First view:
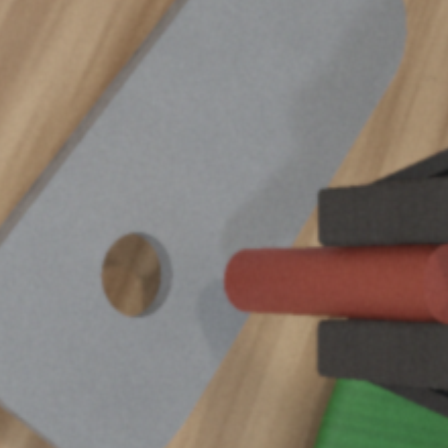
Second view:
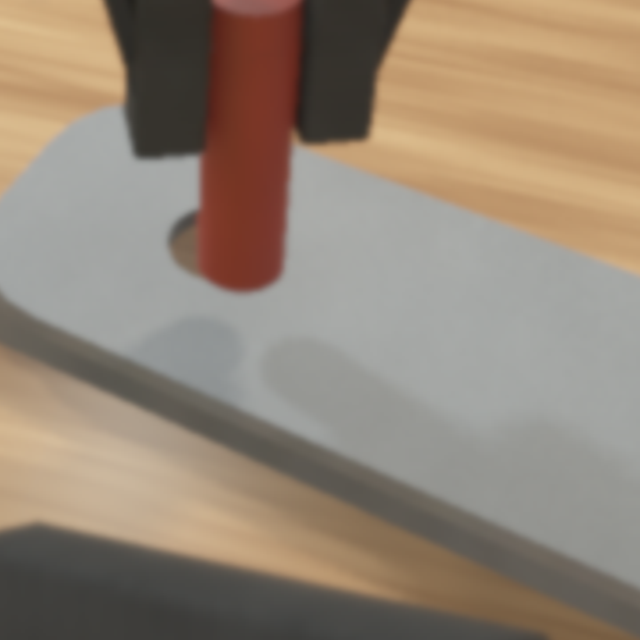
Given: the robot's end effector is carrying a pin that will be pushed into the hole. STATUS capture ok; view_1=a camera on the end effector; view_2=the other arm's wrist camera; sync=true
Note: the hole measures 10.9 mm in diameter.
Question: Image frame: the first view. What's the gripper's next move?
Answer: Shift the pin 11.1 mm toward the camera. Then guide it straight in.
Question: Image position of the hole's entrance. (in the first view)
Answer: (138, 275)
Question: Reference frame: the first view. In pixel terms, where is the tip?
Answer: (248, 280)
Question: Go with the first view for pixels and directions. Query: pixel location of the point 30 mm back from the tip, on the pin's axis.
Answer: (428, 283)
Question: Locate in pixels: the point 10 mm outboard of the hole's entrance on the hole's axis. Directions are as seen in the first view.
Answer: (186, 276)
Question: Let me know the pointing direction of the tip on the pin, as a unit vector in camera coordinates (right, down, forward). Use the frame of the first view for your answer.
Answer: [-0.66, -0.01, 0.75]
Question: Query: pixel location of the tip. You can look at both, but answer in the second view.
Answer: (240, 262)
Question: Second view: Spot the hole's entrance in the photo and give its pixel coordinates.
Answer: (221, 243)
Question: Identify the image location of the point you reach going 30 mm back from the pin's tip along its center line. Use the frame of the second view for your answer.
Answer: (253, 11)
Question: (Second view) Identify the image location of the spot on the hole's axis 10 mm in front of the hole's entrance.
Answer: (224, 172)
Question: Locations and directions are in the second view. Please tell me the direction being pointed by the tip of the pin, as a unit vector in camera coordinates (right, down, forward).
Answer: [0.07, 0.77, 0.63]
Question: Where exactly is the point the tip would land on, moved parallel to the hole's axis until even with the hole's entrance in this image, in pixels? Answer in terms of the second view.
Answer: (237, 324)
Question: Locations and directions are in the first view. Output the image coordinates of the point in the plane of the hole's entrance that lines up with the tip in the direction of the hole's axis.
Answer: (206, 279)
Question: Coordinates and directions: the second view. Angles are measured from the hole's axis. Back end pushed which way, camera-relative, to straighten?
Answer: Toward the camera.
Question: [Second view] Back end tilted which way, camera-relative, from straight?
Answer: Away from the camera.
